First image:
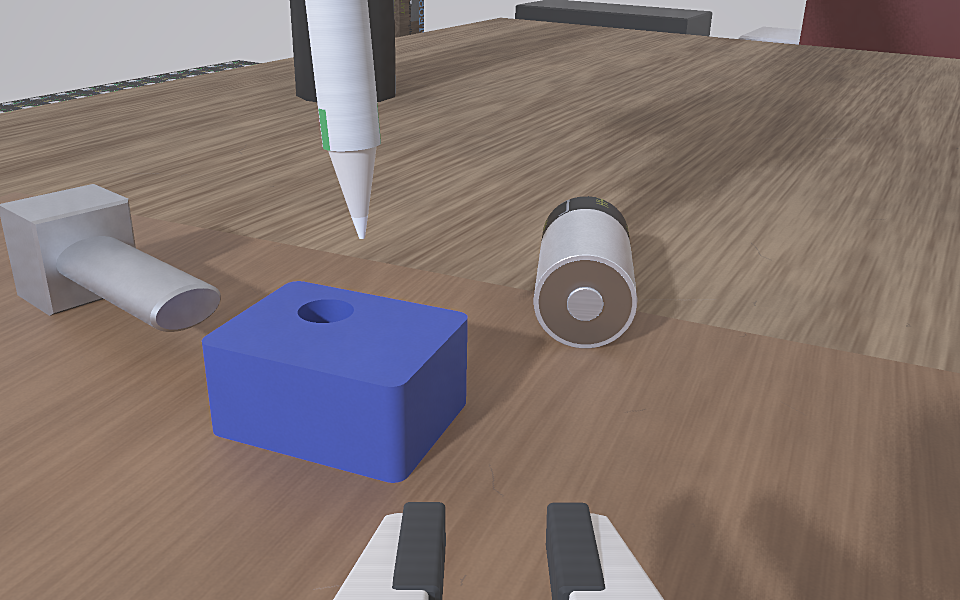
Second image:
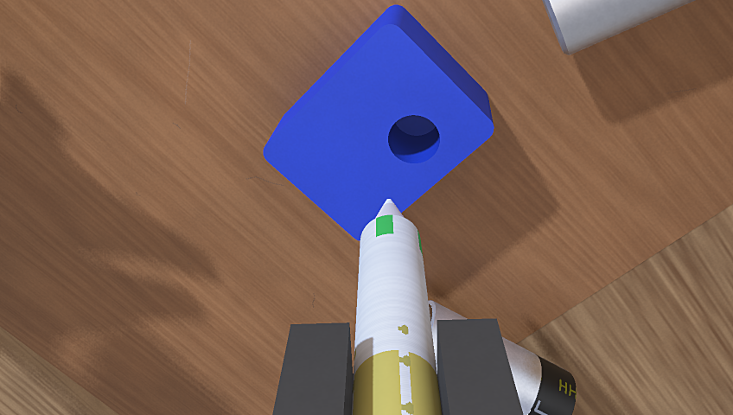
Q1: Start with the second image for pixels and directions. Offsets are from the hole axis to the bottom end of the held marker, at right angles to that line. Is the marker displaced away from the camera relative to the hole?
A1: Yes

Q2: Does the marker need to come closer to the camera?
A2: Yes.

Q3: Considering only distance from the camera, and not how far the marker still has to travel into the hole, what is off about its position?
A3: It is too far from the camera

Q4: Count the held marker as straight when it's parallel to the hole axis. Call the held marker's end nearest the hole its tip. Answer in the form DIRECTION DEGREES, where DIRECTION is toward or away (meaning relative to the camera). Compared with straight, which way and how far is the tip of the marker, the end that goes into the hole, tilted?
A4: away 3

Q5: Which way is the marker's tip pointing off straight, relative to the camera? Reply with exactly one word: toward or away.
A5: away

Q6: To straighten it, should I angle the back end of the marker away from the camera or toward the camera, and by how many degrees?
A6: Away from the camera, 3 degrees

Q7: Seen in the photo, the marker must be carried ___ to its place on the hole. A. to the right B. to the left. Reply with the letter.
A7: A

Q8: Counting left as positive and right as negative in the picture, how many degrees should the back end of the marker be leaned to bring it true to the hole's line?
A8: 4°

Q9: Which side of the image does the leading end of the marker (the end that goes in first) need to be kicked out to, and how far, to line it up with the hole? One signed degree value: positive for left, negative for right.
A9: -4°
